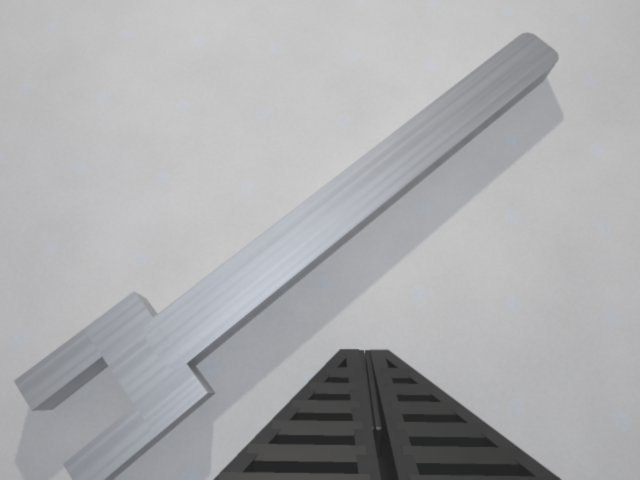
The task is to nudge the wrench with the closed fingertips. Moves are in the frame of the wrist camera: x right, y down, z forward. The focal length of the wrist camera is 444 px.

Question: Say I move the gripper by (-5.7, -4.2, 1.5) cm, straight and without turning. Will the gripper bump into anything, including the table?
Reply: Yes

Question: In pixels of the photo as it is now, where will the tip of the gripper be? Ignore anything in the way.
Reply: (146, 190)

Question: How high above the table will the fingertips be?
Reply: 0.4 cm

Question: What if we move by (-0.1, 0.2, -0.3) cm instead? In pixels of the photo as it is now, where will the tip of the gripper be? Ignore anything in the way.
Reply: (361, 374)

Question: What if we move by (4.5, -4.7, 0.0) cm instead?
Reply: (555, 163)

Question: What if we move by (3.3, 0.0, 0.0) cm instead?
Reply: (504, 362)
